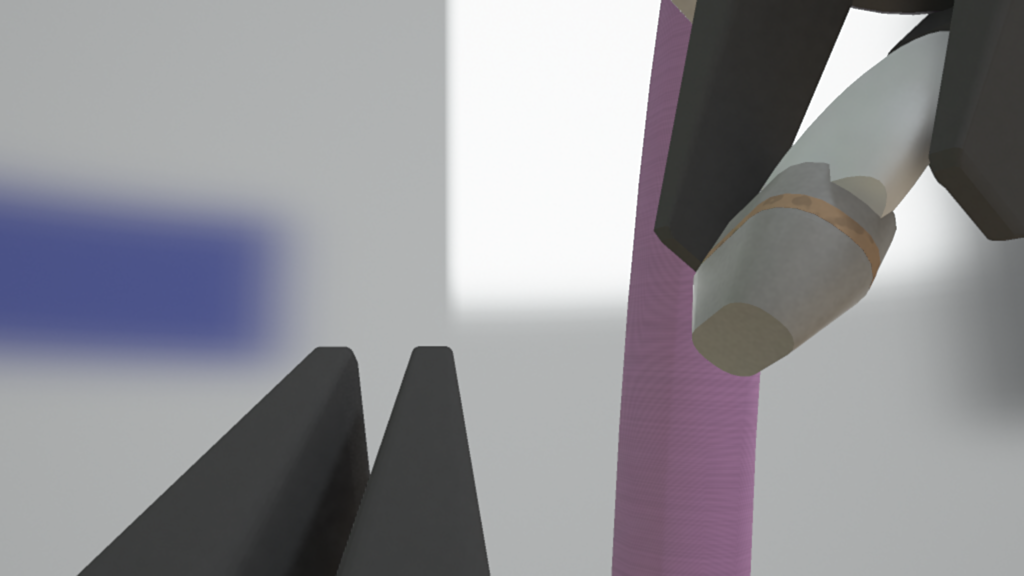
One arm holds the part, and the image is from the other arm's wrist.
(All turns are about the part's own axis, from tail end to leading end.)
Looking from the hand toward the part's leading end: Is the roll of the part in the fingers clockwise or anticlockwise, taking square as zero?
clockwise
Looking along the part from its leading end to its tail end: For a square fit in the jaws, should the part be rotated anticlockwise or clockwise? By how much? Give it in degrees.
25° clockwise
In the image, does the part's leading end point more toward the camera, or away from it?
toward
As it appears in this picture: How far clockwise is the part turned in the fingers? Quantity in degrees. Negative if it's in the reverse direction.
-25
